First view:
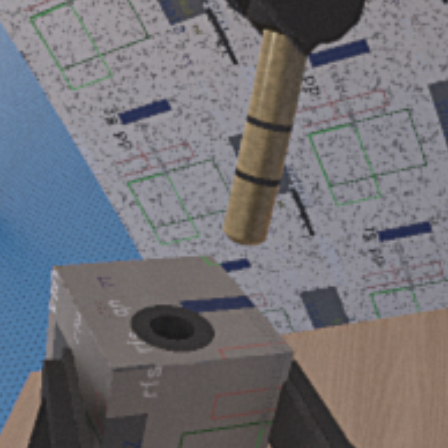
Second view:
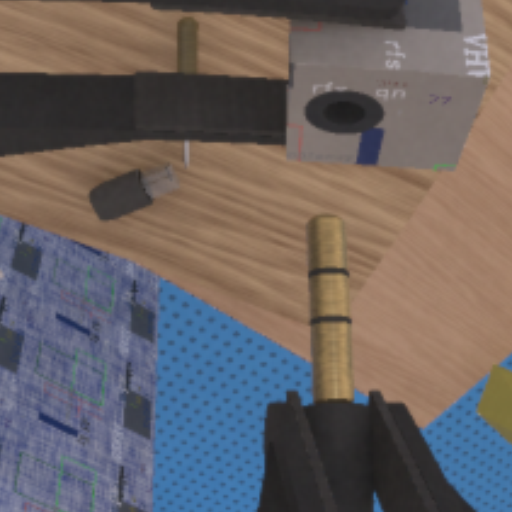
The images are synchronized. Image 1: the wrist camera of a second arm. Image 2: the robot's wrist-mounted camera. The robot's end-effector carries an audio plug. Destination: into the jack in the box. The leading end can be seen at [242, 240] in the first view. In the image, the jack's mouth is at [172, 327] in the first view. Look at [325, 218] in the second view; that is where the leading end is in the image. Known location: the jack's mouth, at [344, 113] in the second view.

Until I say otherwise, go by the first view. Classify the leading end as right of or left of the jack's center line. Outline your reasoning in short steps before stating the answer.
Leading end at [242, 240], jack at [172, 327]
Gap along the axis ≈ 15.1 mm
Pushed straight in, it lands at [224, 331]
Its miss has a component of 51.6 px right
Scale that way ≈ 6.75 px/mm
Offset = 51.6 / 6.75 = 7.6 mm
=> Right

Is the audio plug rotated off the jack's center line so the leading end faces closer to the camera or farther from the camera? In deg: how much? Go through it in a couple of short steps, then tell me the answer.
If it were straight, the audio plug would be seen about 65° from end-on
It's seen about 72° from end-on
Its rear end leans 72 - 65 = 7° farther from the camera, so its leading end points closer to the camera
=> Closer, 7°

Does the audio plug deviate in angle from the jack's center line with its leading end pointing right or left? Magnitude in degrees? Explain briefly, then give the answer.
Leading end at [242, 240]
20 mm back along its center line: [274, 100]
If it were straight, that would be at [266, 102]
The difference has a component of 8.0 px right
At about 7.59 px/mm, that's 8.0 / 7.59 = 1.1 mm
Its rear end leans asin(1.1 / 20) = 3° that way, so its leading end points left
=> Left, 3°

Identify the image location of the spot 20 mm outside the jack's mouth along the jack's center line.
[192, 203]

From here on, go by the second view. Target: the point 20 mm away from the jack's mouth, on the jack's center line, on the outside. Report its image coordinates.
[343, 226]

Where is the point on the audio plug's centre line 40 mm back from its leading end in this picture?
[335, 475]

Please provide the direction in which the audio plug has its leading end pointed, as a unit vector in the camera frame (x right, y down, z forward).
[0.00, -0.98, 0.18]

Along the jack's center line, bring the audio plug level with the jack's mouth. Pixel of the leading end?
[326, 136]

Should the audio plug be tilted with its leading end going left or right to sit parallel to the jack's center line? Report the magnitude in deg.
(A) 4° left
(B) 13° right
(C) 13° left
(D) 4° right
D

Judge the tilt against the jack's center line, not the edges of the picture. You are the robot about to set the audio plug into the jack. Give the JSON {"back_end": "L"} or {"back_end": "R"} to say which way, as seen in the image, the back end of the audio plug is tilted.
{"back_end": "R"}
